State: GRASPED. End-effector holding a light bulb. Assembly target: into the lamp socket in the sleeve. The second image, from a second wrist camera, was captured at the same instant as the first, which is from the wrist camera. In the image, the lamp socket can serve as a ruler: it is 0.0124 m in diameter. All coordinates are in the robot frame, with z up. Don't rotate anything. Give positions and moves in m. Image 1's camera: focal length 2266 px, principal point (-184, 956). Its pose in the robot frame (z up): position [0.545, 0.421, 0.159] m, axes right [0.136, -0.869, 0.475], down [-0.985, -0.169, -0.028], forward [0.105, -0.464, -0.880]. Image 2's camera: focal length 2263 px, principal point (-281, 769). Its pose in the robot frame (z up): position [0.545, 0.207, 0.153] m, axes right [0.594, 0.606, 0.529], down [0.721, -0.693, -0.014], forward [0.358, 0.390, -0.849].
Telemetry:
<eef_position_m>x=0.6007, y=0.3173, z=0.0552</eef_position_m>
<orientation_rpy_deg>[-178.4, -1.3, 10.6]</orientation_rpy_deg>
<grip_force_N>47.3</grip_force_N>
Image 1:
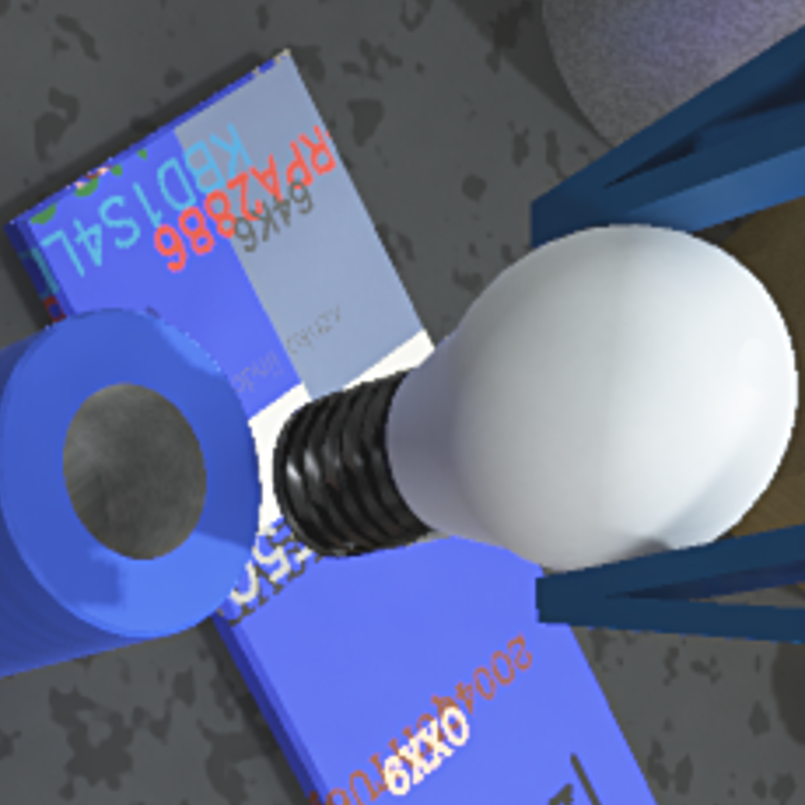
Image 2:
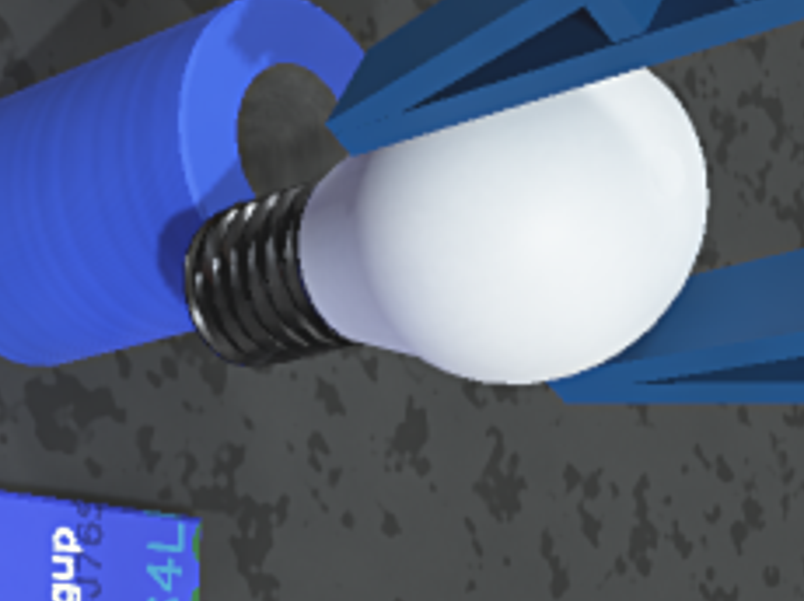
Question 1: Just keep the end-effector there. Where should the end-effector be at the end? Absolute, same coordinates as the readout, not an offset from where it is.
x=0.6007, y=0.3173, z=0.0552
